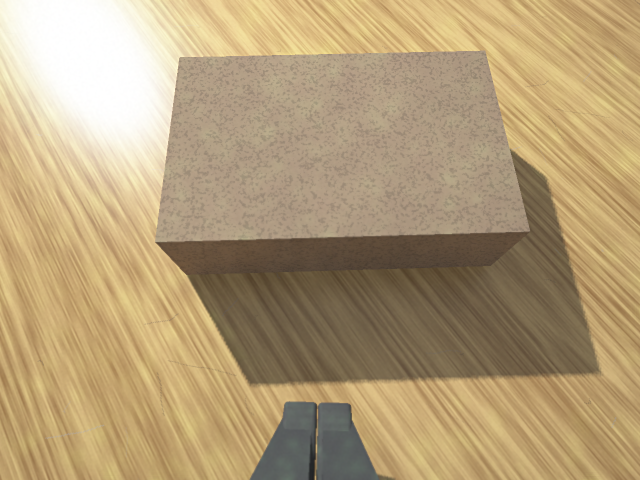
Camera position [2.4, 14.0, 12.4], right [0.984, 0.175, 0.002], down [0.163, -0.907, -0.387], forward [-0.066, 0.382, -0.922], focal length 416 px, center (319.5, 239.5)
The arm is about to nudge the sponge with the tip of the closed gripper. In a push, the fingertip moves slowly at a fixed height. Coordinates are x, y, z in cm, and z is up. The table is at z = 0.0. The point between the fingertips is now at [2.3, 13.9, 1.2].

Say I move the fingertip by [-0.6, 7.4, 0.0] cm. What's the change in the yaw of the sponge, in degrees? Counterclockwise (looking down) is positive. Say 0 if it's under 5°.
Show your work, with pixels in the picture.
The push goes from [317, 414] to [338, 162].
In the picture, it goes mostly up.
The center of mass is at [336, 162].
The push's line passes through the center of mass.
Pushing up, through the center of mass, slides it with almost no turn.
Answer: 0
